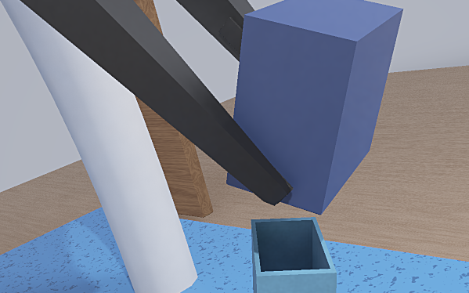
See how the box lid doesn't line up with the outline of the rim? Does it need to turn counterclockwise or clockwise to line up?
counterclockwise

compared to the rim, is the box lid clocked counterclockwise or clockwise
clockwise

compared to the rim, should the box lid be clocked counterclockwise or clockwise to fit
counterclockwise

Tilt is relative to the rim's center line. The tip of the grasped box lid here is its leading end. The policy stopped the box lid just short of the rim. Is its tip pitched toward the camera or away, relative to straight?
Its tip is pitched away from the camera.

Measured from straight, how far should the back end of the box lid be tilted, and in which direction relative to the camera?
10°, away from the camera

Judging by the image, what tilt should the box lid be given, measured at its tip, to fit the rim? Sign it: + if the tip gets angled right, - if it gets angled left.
9°

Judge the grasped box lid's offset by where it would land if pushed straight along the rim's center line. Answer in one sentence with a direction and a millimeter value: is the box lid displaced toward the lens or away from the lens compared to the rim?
It is displaced 2.8 mm away from the lens.

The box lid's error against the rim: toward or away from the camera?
Away

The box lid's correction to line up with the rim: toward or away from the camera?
Toward

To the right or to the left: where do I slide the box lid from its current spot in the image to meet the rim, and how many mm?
To the left, 3.0 mm
